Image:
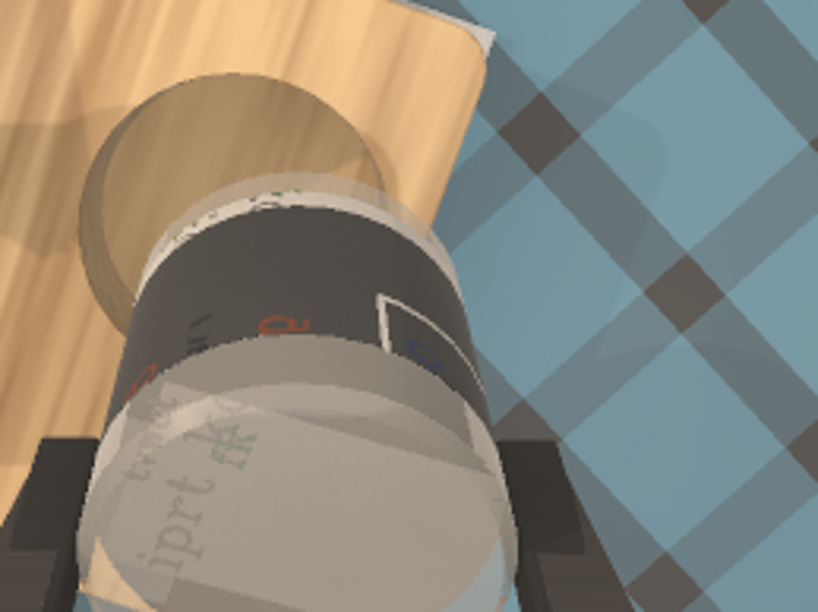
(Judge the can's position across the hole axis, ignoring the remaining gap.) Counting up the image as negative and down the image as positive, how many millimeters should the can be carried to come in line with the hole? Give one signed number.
-11.4 mm

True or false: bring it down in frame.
False

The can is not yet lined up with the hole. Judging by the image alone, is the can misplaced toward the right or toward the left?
Toward the right

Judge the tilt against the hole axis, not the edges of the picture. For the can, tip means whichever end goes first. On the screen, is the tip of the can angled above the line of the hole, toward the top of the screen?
Yes

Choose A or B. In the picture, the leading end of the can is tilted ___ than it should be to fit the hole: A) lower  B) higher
B
